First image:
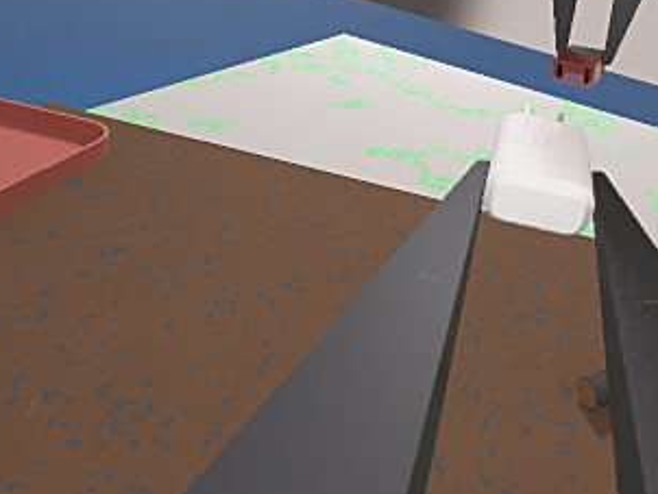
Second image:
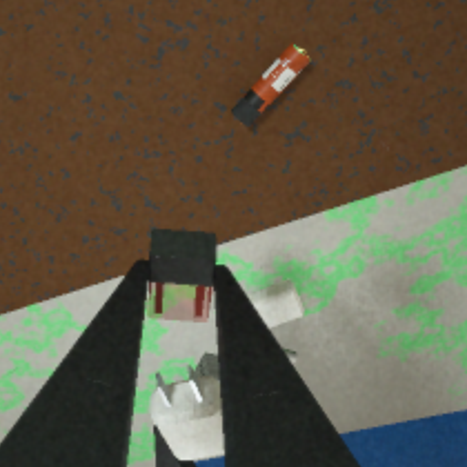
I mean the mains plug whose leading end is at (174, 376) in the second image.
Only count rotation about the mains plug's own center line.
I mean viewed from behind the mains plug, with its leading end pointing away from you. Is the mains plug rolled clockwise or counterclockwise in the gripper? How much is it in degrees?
8 degrees clockwise
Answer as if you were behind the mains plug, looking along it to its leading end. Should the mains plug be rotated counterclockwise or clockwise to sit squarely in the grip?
Counterclockwise
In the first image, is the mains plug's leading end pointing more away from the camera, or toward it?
Away
